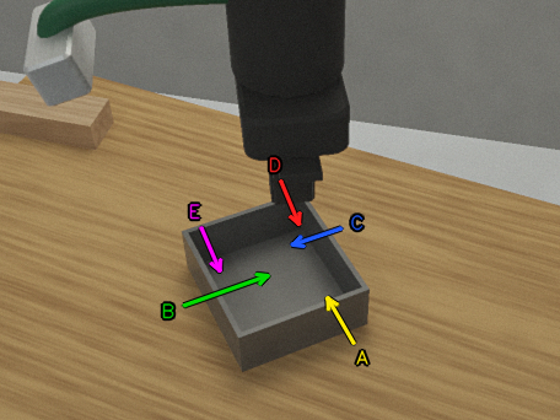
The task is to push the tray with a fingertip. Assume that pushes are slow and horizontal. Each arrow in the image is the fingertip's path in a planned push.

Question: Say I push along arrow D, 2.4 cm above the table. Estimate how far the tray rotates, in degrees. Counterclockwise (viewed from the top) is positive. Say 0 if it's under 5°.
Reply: -14
